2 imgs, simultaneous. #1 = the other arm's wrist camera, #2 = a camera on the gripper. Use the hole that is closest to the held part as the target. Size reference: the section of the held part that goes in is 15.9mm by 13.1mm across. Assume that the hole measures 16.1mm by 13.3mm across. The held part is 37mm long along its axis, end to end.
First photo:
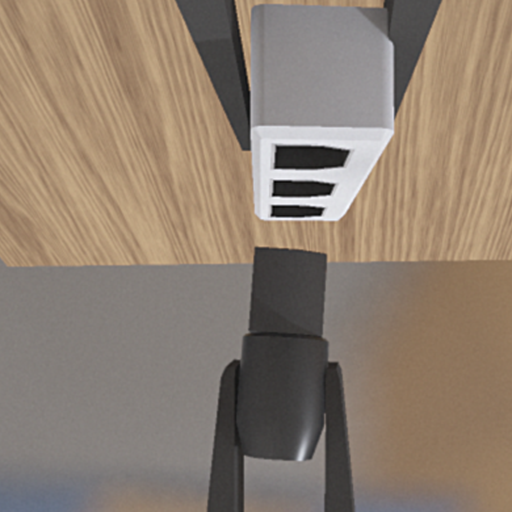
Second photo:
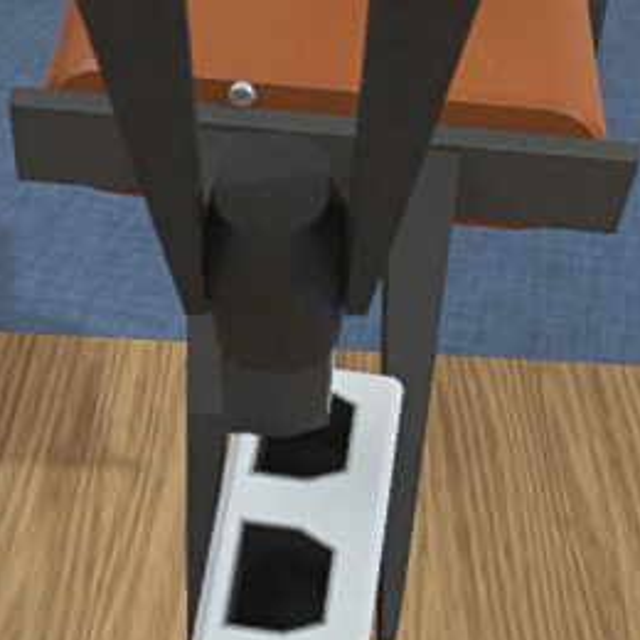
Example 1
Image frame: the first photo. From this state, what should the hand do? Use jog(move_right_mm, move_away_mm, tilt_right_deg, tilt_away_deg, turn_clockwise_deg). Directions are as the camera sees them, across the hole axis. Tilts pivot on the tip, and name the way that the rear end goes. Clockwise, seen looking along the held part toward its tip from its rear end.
jog(3.6, -4.7, 4, 3, 3)
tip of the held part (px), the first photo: (291, 256)
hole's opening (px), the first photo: (310, 158)
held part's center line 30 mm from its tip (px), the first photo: (280, 417)
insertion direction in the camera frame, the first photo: [0.00, -1.00, 0.07]
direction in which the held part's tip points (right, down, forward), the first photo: [0.06, -0.99, 0.11]
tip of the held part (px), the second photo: (282, 388)
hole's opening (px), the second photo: (306, 431)
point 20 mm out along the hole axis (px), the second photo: (313, 351)
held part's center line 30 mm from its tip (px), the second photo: (274, 227)
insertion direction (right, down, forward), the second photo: [-0.04, 0.40, 0.91]
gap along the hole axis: 17 mm
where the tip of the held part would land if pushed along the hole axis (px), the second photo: (278, 456)
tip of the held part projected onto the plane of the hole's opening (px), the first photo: (291, 164)
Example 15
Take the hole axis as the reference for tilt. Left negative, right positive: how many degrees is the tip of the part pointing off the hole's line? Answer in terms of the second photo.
4°
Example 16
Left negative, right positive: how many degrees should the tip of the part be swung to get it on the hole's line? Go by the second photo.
-4°
